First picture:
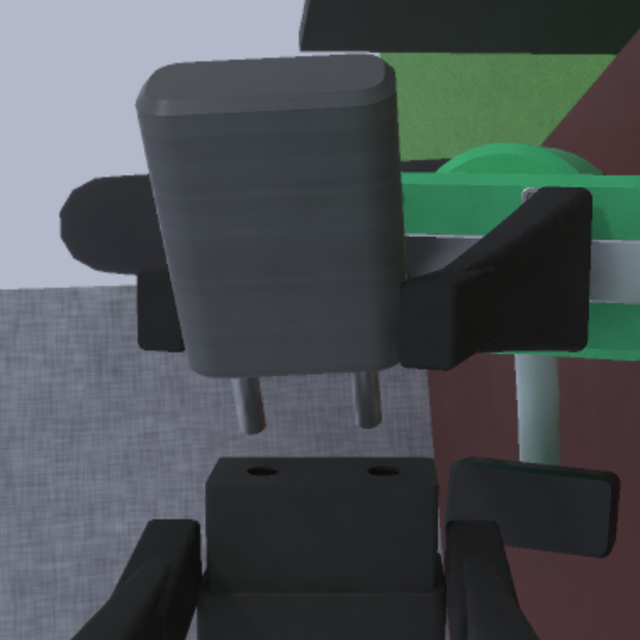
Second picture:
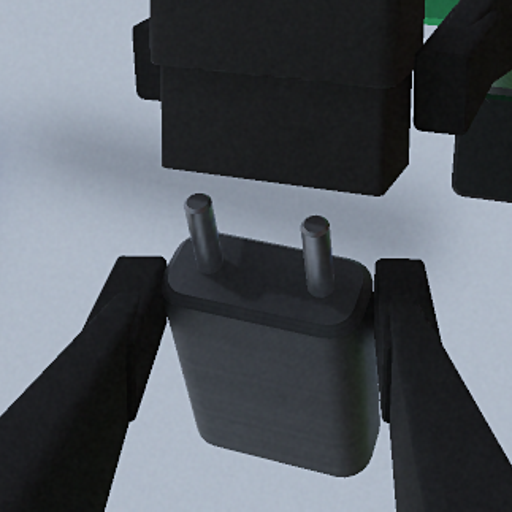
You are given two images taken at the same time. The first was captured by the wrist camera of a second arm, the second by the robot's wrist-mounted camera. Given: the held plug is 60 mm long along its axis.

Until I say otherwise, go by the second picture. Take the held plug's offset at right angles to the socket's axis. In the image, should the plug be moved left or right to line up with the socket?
Right
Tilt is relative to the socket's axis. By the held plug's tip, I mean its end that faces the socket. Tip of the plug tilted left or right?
Left
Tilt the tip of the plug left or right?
Right
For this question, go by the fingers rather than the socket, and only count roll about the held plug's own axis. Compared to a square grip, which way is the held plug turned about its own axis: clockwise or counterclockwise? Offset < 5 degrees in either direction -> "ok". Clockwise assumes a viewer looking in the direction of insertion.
Counterclockwise
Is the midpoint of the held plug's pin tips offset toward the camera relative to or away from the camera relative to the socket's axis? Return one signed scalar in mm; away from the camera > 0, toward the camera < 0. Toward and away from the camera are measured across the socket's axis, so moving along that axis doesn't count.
-5
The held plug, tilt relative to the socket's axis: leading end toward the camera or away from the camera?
Toward
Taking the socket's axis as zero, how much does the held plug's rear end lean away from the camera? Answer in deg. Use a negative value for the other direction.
26.6
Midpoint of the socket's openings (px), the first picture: [324, 470]
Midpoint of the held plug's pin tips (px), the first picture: [311, 425]
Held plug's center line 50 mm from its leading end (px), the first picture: [275, 147]
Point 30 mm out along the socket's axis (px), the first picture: [324, 282]
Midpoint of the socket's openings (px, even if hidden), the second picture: [287, 164]
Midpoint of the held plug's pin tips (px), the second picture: [255, 212]
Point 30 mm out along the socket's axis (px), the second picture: [284, 341]
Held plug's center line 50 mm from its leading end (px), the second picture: [284, 396]
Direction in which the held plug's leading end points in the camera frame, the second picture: [-0.03, -0.78, -0.62]
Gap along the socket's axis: 6 mm
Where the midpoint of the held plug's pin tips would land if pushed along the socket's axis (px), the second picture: [255, 176]
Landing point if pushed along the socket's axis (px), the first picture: [311, 459]
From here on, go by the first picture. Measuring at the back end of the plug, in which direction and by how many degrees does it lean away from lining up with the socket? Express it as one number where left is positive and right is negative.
+5.5°
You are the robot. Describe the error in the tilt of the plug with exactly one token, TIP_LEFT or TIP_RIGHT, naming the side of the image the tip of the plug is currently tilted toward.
TIP_RIGHT
